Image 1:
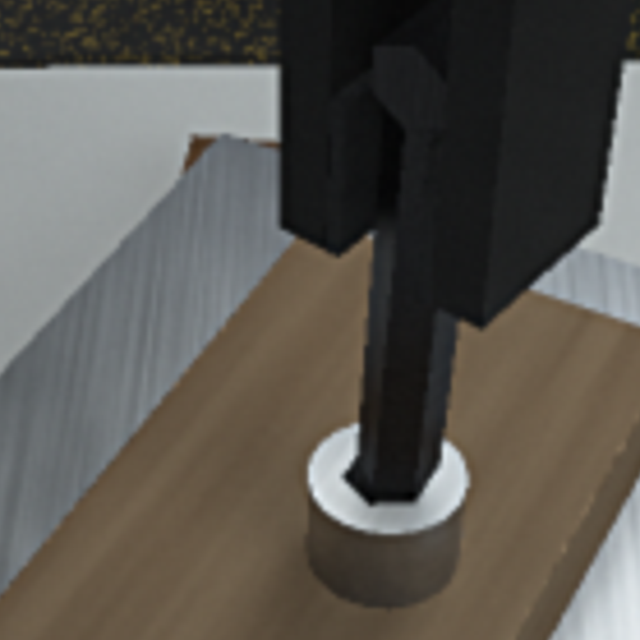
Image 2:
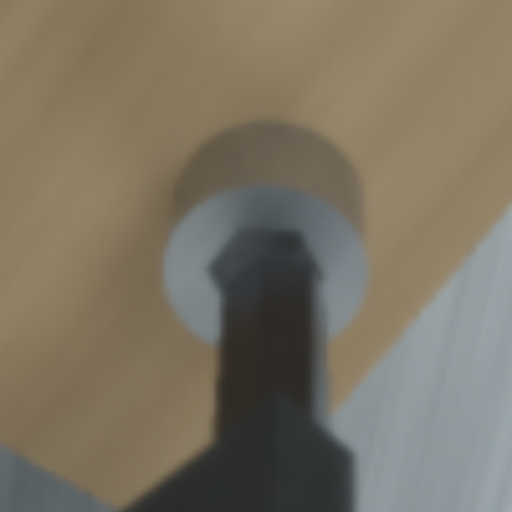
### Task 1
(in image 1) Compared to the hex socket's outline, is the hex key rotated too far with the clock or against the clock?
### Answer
with
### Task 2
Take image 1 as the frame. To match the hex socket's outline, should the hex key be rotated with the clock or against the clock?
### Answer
against
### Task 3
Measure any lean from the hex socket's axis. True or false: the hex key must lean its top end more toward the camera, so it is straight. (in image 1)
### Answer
False
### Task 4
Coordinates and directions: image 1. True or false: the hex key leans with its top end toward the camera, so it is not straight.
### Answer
True
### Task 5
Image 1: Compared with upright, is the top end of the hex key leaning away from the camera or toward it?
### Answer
toward
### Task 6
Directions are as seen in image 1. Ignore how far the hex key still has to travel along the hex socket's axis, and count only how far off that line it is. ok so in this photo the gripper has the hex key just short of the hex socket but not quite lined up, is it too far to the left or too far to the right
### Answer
too far to the right
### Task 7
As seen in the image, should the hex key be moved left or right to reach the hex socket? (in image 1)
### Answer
Left
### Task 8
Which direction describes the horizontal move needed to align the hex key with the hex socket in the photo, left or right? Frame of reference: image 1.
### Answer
Left
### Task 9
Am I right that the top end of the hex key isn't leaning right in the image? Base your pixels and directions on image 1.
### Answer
No
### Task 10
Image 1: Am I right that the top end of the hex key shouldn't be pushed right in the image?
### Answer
Yes
